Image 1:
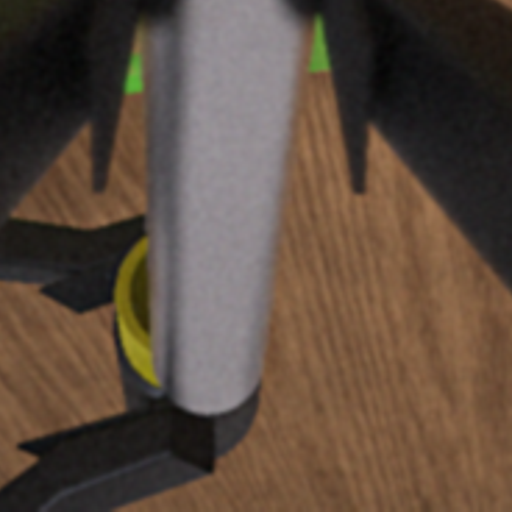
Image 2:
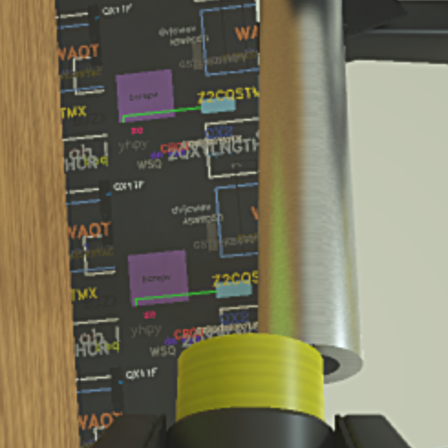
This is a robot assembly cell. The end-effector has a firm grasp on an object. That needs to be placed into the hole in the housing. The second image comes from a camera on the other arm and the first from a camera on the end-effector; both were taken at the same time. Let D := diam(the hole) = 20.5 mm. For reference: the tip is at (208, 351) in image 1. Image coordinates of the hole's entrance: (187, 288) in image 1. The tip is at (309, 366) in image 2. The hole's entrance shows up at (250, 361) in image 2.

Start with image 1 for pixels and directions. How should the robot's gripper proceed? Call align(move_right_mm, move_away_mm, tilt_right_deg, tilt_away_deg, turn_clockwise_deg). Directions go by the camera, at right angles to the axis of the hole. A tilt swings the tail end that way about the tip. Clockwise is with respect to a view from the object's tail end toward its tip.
align(-3.2, 11.0, -2, 1, 0)

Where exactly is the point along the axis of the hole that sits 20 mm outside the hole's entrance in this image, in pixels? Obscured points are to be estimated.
(183, 231)

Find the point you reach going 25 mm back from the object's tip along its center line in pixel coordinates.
(212, 282)

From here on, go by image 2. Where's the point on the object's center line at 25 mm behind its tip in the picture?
(306, 249)

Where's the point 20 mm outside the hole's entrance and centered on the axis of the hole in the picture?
(250, 261)

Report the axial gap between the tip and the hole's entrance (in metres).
0.000

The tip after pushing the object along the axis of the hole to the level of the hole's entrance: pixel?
(309, 368)

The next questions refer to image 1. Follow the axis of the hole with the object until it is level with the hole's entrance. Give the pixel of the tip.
(208, 352)
